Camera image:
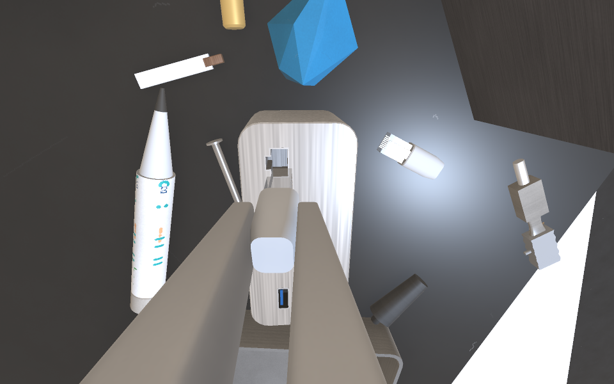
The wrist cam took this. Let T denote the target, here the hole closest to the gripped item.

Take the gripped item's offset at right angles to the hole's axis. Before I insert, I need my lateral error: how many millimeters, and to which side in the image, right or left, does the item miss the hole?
1 mm, right
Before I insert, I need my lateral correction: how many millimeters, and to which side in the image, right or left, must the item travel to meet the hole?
1 mm, left
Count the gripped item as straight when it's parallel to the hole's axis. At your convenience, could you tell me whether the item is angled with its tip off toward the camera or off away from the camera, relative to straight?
Toward
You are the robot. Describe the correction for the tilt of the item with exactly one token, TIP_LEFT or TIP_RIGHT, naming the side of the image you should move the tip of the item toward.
TIP_LEFT
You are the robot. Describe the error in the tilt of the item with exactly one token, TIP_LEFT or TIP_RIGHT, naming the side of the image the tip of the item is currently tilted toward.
TIP_RIGHT
